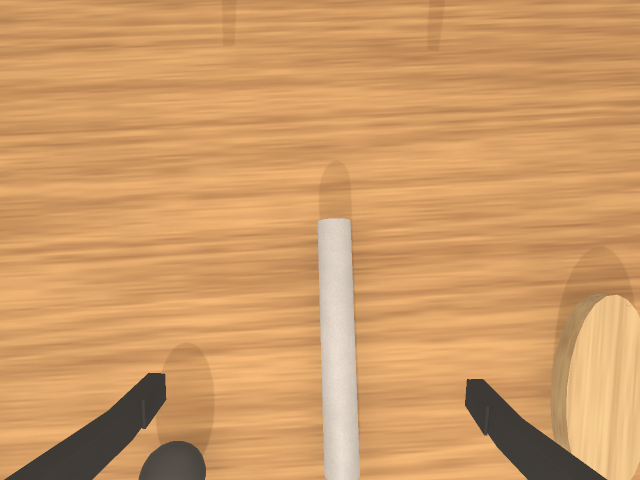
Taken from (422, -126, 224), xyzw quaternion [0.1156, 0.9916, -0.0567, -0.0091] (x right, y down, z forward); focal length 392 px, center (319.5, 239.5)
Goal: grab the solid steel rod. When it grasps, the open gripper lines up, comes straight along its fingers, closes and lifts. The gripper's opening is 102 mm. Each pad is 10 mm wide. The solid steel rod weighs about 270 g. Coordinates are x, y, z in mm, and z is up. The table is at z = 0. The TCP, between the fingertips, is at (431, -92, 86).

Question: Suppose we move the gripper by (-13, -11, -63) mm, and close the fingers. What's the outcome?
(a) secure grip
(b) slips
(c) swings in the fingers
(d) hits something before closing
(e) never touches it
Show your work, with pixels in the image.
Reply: Open fingertips: (235, 326) and (437, 330)
Their height above the table: 23 mm
Way in: clear.
Between the pads: nothing. They close 3 mm short of it.
Answer: e

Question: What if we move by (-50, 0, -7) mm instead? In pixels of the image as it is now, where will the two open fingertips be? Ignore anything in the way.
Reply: (310, 348) and (590, 353)

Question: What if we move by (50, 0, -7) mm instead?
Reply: (33, 415) and (321, 420)
